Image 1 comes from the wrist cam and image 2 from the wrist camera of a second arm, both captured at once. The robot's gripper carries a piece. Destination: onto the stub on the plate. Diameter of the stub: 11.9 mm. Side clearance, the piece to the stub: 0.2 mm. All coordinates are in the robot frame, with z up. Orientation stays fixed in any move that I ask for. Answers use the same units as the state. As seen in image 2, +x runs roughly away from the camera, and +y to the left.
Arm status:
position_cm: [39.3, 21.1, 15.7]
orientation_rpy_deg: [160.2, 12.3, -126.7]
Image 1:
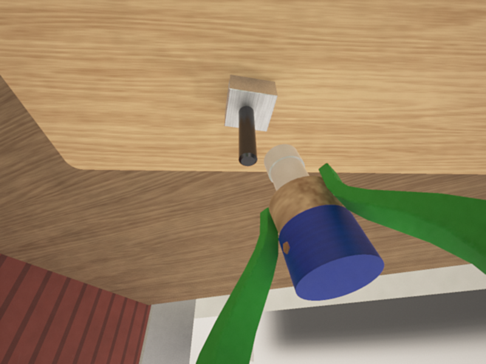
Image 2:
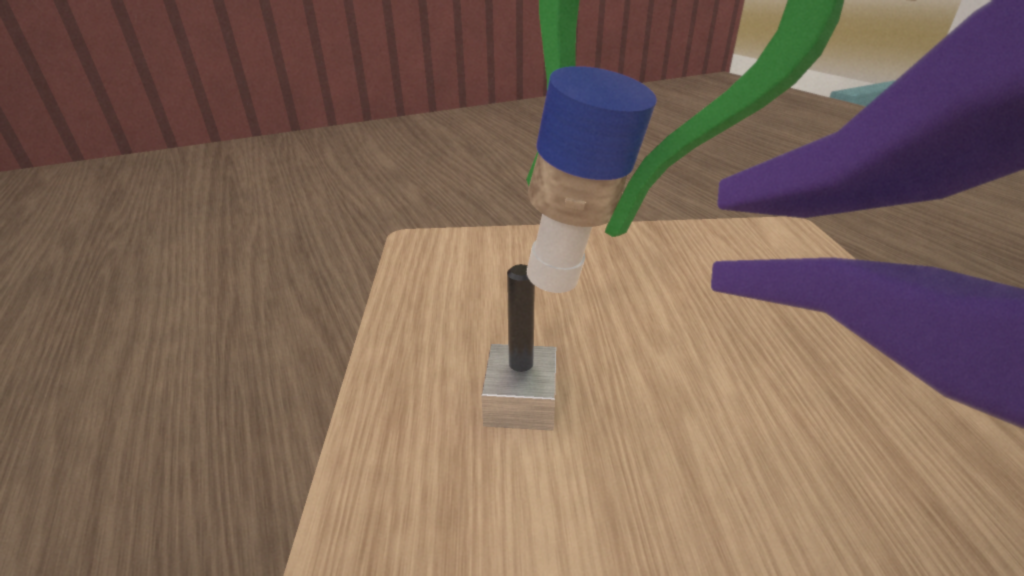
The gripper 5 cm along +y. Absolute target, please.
[39.3, 26.1, 15.7]
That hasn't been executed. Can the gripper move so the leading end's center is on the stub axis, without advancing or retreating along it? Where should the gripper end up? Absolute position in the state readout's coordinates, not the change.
[40.9, 22.4, 15.7]
